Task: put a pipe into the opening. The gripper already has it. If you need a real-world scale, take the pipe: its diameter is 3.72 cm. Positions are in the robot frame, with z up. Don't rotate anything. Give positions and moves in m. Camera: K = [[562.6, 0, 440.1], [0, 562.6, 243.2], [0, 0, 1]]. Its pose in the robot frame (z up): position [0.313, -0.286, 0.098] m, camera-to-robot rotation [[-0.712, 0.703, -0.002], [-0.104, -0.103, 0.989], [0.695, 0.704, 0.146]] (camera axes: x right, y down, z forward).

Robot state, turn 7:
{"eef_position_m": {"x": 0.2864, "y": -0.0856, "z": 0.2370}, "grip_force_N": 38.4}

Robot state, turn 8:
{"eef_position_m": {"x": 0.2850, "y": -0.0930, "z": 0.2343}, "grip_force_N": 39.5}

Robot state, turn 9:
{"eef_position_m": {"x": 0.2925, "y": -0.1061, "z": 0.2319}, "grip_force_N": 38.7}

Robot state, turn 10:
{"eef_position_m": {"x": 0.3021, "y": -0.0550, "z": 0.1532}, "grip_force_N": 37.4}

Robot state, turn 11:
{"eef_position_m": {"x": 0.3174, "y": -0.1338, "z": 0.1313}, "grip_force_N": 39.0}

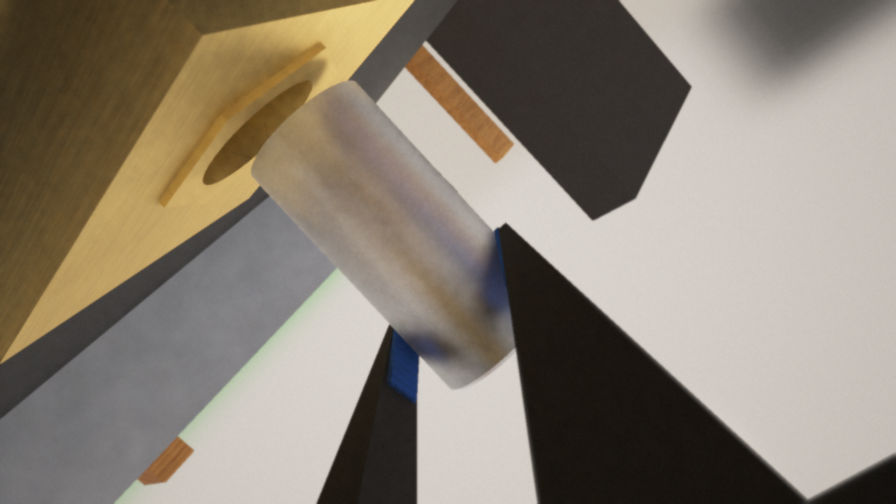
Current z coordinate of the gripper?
0.1313 m
